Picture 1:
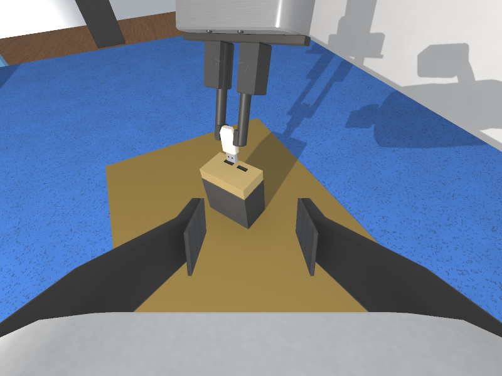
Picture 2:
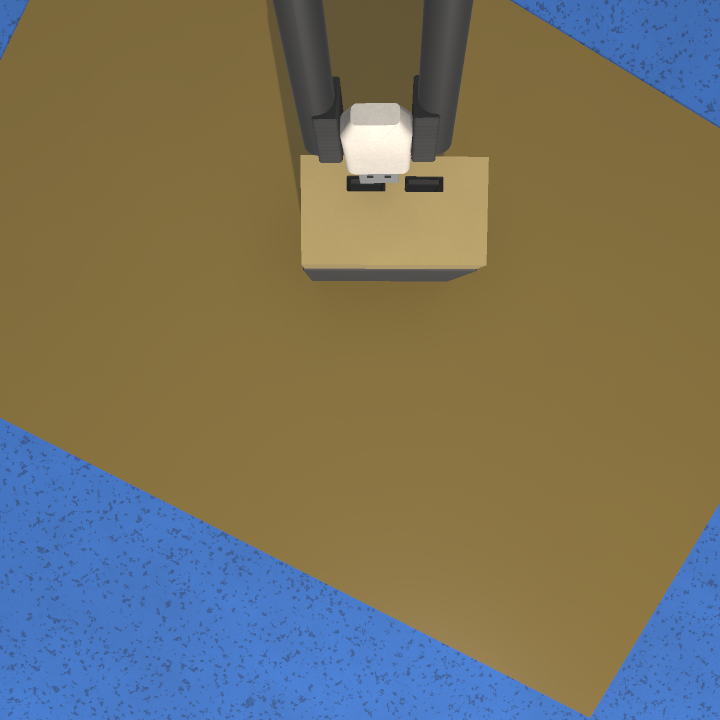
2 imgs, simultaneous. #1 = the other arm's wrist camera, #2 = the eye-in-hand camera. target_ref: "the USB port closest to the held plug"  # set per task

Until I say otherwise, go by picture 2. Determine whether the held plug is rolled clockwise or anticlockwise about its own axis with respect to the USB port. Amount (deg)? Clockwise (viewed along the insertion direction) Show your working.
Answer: Across its lower end, its midline runs from [360, 176] to [398, 176]
Matched to the USB port, that would run from [360, 176] to [398, 175]
So it's rolled about 1° clockwise
=> Clockwise, 1 deg
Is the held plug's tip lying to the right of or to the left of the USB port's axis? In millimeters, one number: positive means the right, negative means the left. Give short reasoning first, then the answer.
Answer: Lower end at [379, 176], USB port at [366, 183]
Gap along the axis ≈ 2.6 mm
Pushed straight in, it lands at [378, 178]
Its miss has a component of 12.7 px to the right
Scale that way ≈ 3.17 px/mm
Offset = 12.7 / 3.17 = 4.0 mm
=> 4.0
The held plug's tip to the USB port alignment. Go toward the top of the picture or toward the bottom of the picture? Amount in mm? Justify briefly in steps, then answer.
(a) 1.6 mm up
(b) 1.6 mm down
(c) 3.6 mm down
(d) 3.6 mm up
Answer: Lower end at [379, 176], USB port at [366, 183]
Gap along the axis ≈ 2.6 mm
Pushed straight in, it lands at [378, 178]
Its miss has a component of 5.2 px toward the top of the picture
Scale that way ≈ 3.26 px/mm
Offset = 5.2 / 3.26 = 1.6 mm
=> b
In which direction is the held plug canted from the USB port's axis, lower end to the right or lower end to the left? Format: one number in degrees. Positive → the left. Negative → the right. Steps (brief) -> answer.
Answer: Lower end at [379, 176]
30 mm back along its center line: [376, 132]
If it were straight, that would be at [387, 144]
The difference has a component of 10.9 px to the left
At about 3.93 px/mm, that's 10.9 / 3.93 = 2.8 mm
Its top leans asin(2.8 / 30) = 5° that way, so its lower end points to the right
=> -5
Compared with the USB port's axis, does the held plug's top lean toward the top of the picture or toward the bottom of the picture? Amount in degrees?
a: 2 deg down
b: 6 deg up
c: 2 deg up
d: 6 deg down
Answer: b
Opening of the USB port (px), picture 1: [229, 162]
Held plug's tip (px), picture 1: [232, 161]
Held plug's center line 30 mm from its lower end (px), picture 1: [228, 135]
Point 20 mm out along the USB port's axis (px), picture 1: [226, 147]
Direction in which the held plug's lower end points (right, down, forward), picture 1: [0.08, 0.77, 0.63]
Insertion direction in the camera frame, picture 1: [0.07, 0.68, 0.73]
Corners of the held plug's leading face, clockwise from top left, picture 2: [360, 169], [399, 168], [398, 183], [360, 183]
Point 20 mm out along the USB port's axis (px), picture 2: [369, 165]
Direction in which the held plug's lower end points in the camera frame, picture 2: [0.06, 0.02, 1.00]
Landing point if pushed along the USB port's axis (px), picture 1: [232, 162]
